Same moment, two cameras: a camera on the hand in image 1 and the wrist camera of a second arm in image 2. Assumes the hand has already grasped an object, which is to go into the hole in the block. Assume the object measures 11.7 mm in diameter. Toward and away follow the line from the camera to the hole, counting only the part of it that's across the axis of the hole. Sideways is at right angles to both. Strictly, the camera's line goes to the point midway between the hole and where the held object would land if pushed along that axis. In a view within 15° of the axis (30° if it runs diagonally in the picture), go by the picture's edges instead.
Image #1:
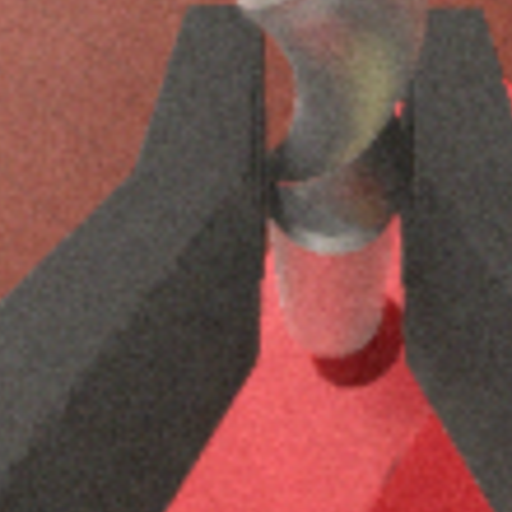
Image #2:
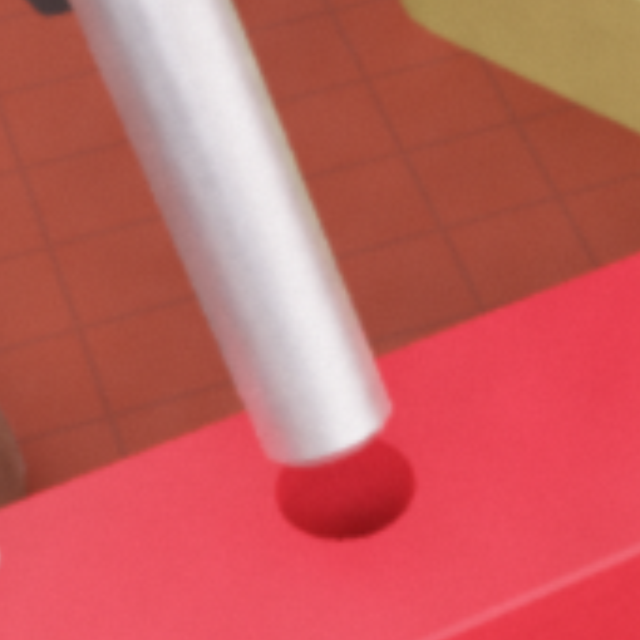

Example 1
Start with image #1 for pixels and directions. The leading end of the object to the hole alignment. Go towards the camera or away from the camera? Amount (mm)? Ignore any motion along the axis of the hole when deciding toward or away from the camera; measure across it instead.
Towards, 1 mm
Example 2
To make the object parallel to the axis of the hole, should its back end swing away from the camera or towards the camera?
Away
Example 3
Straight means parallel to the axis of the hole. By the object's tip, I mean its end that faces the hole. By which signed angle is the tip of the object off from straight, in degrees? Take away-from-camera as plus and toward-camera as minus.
+28°
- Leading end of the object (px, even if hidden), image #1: [331, 308]
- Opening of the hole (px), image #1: [357, 338]
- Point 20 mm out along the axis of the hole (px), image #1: [279, 264]
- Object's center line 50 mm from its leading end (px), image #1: [332, 161]
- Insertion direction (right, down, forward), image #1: [0.44, 0.51, 0.74]
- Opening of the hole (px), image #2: [345, 486]
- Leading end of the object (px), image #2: [333, 440]
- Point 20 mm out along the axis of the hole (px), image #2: [319, 325]
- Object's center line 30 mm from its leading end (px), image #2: [197, 112]
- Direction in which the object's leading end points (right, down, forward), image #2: [0.31, 0.81, 0.49]
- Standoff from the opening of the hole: 7 mm
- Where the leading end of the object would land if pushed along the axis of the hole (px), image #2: [341, 493]
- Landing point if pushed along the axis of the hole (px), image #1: [356, 332]
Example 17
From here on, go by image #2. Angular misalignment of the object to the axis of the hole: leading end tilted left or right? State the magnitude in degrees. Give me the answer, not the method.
Right, 13 degrees
